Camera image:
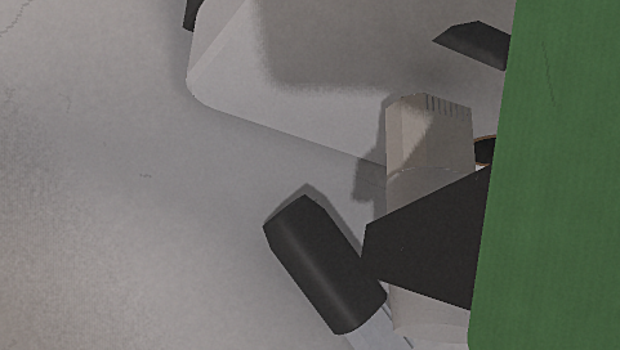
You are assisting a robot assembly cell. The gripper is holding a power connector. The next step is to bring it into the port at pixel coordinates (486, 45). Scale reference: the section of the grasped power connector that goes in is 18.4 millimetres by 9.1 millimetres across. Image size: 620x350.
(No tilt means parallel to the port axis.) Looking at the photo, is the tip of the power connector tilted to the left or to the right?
To the left.
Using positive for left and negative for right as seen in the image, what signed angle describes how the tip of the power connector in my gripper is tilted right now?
5°
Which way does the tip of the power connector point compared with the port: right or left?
Left
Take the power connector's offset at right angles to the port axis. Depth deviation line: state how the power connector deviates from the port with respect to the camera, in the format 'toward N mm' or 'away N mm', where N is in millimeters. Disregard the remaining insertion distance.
away 11.4 mm
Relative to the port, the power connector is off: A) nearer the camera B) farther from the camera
B
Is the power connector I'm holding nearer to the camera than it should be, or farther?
It's farther than it should be.
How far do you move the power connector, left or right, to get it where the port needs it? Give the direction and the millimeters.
10.1 mm right
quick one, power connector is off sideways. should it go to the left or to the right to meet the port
to the right
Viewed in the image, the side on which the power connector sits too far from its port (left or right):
Left
